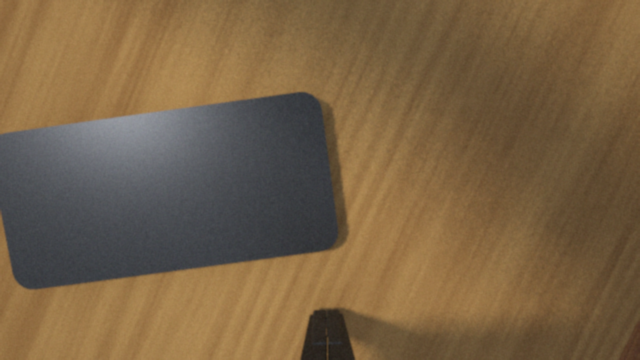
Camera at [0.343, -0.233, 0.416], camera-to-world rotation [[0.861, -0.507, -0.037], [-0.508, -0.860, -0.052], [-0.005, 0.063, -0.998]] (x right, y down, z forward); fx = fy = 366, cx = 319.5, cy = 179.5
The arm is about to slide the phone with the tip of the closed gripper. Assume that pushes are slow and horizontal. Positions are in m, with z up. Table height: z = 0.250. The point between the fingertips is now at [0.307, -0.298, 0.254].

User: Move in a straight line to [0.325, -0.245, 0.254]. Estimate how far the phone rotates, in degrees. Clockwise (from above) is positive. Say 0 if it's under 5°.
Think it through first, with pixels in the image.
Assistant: The push goes from [326, 319] to [301, 200].
In the image, it goes mostly up.
The center of mass is at [168, 191].
The push's line passes right of the center of mass.
Pushing up, right of the center of mass, turns it counterclockwise.
Answer: -15

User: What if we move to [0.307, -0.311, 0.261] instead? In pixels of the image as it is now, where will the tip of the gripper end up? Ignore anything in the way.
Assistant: [342, 352]
